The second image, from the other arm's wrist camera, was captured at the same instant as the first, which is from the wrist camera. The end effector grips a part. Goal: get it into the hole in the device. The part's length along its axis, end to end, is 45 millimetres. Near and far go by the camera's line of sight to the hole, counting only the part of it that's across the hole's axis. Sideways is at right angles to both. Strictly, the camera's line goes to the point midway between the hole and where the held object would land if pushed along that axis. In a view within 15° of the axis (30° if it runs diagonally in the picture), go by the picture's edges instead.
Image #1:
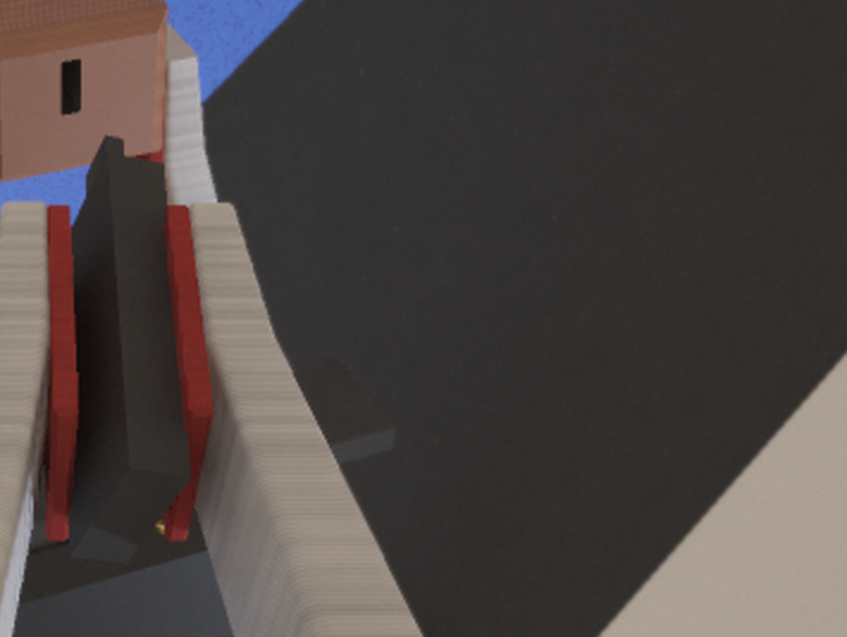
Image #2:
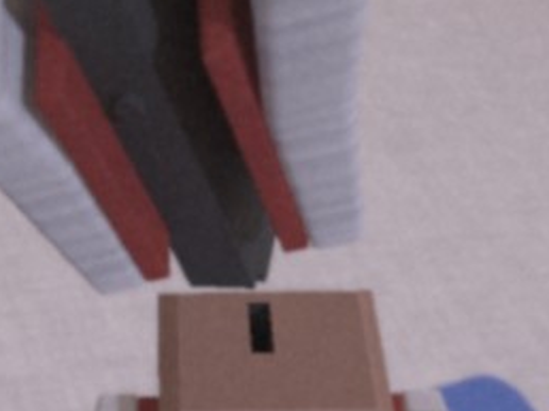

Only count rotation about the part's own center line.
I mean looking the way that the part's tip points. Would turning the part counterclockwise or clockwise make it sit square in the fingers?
Counterclockwise
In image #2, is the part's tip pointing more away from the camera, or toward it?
Away
